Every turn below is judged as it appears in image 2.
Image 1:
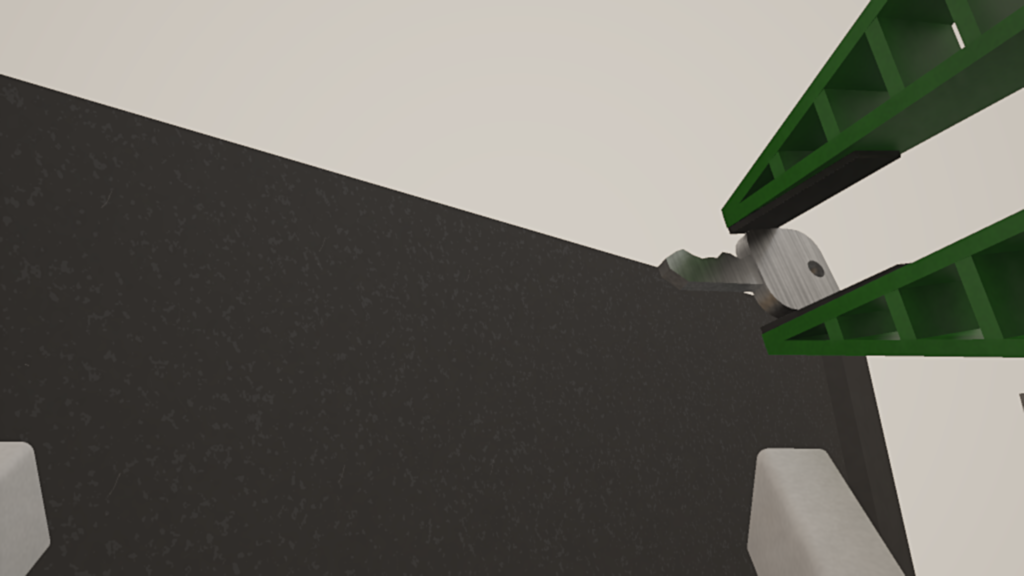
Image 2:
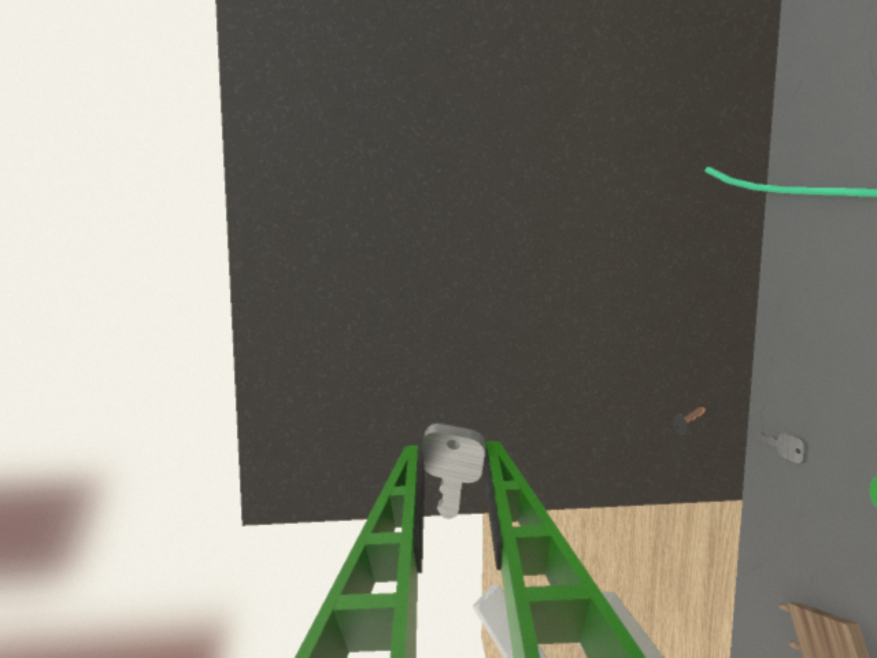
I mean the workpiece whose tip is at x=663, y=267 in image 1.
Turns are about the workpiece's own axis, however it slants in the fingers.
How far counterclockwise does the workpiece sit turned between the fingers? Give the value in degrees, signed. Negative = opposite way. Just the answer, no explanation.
-13
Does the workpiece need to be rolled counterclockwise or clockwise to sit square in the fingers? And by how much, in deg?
Counterclockwise, 13°
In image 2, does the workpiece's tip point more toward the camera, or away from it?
Away
